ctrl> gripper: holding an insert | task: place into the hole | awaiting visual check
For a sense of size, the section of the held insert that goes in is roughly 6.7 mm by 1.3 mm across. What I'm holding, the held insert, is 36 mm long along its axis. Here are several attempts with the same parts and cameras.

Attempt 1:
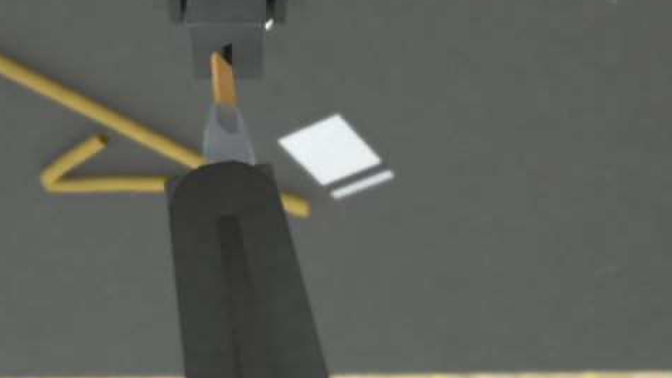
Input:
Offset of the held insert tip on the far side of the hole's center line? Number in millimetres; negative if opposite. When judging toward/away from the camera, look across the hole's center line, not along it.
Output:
1
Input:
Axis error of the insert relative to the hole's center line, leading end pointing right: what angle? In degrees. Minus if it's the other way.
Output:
-5
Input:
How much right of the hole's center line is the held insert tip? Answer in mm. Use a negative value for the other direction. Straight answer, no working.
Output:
-1
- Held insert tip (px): (220, 60)

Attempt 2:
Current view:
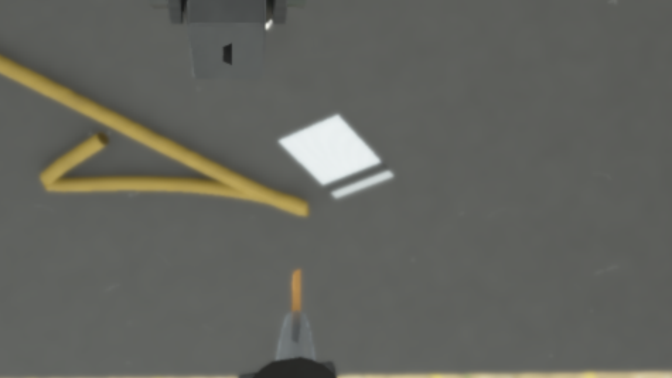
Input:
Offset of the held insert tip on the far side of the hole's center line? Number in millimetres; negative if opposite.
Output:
33
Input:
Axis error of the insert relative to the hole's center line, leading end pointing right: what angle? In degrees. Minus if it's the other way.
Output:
2
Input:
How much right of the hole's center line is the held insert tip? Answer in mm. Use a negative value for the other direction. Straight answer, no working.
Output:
11
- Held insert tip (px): (296, 277)

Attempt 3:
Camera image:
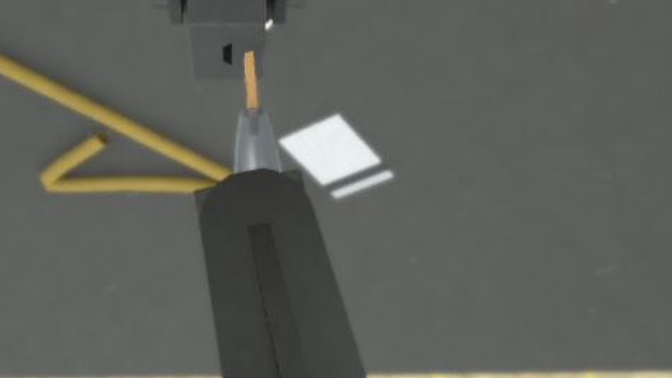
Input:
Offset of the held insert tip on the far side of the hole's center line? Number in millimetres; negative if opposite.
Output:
-3
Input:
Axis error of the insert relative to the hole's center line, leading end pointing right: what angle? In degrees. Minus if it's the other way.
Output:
-4
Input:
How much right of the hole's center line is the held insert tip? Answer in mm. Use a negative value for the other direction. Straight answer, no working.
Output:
3
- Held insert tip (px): (248, 56)

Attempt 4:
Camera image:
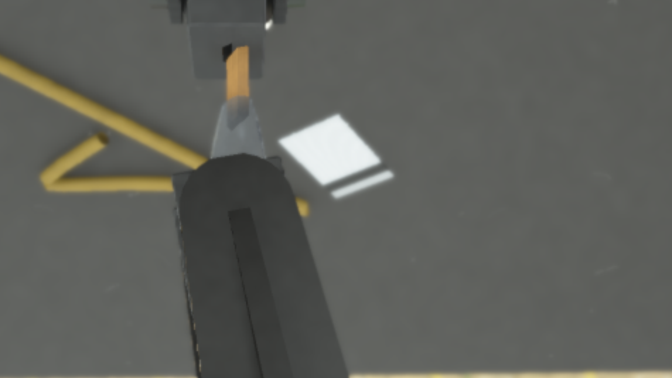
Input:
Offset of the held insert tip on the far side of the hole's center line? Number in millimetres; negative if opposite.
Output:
-1
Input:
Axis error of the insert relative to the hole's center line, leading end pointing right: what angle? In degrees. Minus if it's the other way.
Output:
-1
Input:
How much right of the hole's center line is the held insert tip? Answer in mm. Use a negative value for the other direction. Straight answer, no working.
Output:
1
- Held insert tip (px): (235, 54)

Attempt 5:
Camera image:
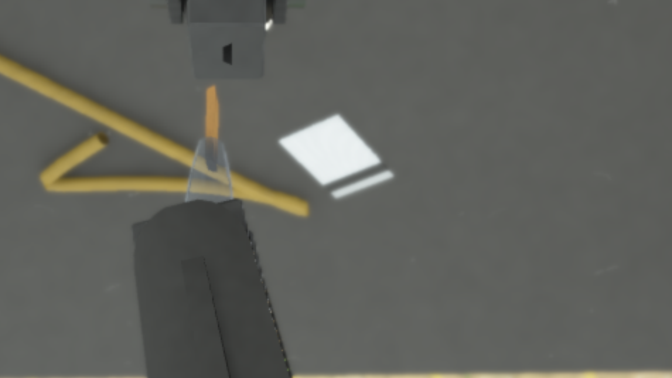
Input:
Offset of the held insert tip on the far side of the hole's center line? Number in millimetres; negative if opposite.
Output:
0
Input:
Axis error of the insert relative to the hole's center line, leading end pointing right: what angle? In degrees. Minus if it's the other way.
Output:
1
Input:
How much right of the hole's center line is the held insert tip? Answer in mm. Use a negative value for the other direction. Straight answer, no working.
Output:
-2
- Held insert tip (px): (212, 95)

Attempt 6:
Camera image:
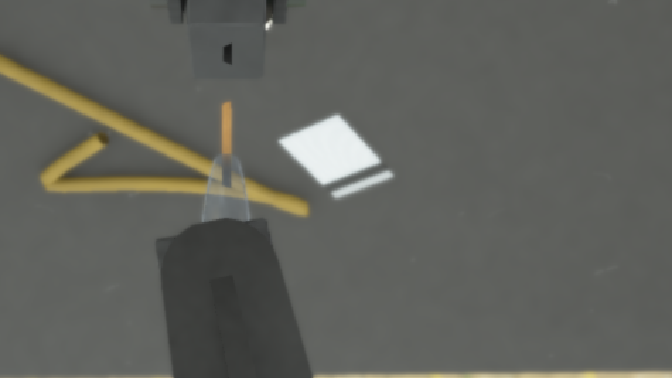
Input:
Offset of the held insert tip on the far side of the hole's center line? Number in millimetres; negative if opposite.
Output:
0
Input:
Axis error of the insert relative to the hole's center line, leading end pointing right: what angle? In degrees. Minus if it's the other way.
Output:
0
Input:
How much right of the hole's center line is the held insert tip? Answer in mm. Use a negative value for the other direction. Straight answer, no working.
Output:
0
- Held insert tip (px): (226, 109)

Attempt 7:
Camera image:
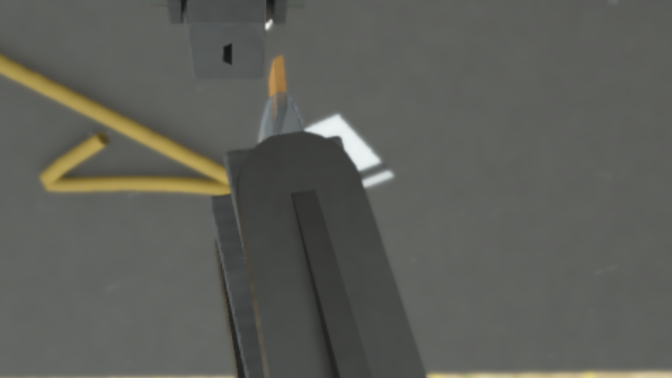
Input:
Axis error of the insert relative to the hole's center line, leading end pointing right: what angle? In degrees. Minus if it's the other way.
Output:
-2
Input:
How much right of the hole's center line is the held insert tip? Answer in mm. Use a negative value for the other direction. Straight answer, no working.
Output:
8
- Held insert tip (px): (274, 70)
